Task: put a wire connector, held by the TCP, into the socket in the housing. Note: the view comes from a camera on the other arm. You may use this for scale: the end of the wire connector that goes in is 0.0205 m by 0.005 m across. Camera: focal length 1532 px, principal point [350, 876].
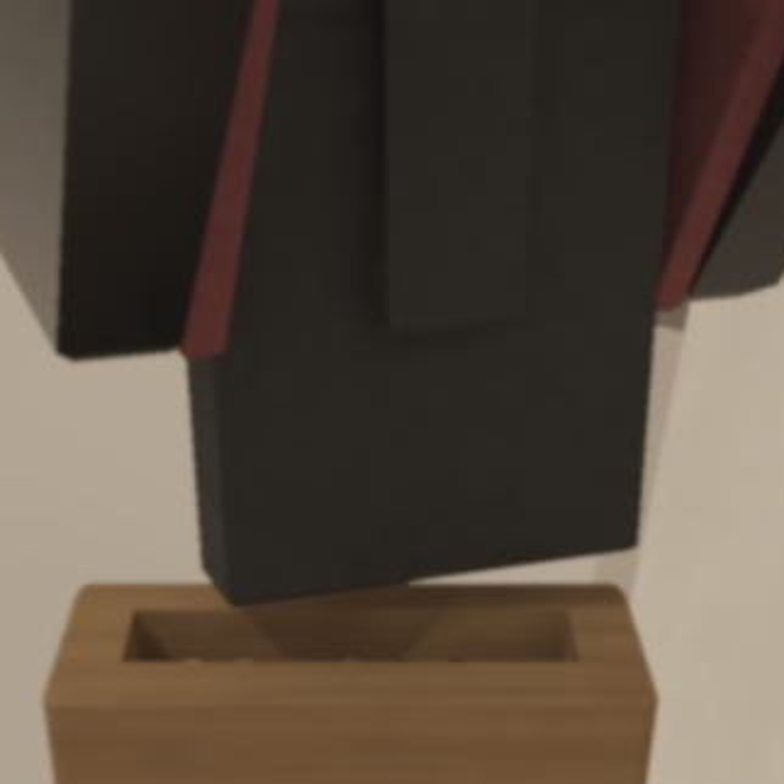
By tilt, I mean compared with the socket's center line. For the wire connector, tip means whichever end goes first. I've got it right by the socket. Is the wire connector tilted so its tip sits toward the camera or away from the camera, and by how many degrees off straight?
Tip toward the camera, 5°
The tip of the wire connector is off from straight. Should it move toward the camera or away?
away
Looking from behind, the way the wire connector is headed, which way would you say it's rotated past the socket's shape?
Counterclockwise.
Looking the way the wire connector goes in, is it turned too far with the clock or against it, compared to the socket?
Against it
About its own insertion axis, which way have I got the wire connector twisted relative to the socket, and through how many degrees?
Counterclockwise, through 19 degrees.
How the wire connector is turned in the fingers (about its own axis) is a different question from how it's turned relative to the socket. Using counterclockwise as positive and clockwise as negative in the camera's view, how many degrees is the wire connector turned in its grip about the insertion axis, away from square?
-9°
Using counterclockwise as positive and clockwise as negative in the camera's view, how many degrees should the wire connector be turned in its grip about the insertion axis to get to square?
+9°
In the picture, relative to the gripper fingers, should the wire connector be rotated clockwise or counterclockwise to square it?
It should be rotated counterclockwise.
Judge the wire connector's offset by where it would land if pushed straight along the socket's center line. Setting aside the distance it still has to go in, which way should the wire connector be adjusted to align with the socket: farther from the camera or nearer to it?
Nearer
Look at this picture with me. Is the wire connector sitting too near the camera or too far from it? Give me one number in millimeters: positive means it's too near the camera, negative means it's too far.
-4.1 mm
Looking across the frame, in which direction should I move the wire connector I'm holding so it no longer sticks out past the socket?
To the left.
